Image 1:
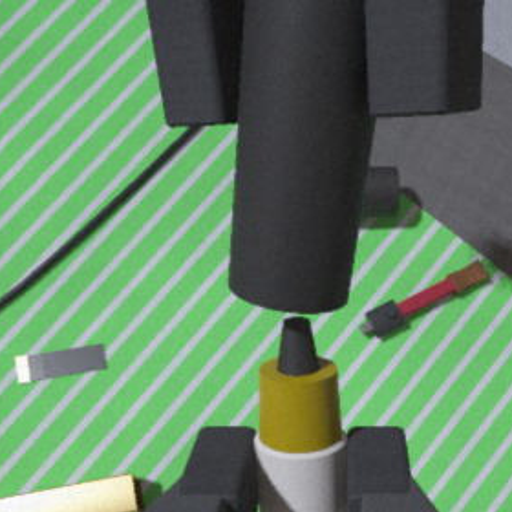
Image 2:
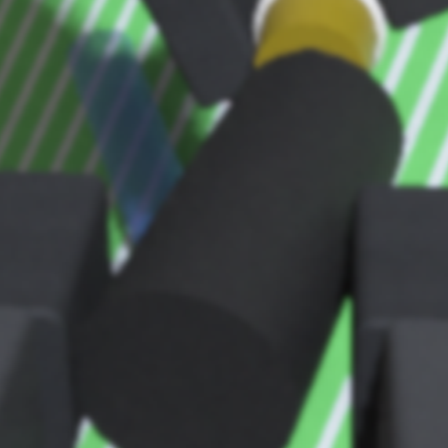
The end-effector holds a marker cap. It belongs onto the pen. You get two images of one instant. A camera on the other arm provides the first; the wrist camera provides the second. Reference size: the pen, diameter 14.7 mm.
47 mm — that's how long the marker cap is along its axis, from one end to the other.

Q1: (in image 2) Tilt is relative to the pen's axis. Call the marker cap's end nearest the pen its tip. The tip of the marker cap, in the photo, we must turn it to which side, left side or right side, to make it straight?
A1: left
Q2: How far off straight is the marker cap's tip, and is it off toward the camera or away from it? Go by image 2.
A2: 3°, toward the camera
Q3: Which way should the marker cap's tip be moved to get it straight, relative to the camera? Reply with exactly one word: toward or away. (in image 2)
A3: away
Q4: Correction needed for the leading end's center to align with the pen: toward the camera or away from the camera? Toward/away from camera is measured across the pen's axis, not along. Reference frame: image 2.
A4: Toward
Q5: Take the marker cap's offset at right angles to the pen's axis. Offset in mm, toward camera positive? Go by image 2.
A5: -1 mm
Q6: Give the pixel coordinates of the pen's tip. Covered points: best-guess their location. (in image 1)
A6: [296, 320]
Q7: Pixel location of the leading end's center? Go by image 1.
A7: [288, 292]
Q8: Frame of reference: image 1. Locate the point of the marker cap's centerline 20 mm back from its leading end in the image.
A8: [303, 160]
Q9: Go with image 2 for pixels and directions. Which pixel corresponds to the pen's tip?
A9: [304, 107]
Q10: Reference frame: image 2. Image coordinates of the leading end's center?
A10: [318, 132]
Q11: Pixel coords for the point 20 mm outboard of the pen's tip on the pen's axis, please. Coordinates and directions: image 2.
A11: [286, 193]
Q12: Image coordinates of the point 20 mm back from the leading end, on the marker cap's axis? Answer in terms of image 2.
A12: [269, 224]
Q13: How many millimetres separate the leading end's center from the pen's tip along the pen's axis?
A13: 4 mm
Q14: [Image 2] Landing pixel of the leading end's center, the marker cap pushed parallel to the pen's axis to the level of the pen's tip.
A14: [321, 116]
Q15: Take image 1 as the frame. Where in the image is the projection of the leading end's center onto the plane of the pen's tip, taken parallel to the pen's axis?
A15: [289, 317]
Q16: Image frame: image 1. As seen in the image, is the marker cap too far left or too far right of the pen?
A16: Too far left
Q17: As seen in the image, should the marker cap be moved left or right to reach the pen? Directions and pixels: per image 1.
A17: Right
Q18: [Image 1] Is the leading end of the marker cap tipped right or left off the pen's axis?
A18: Left
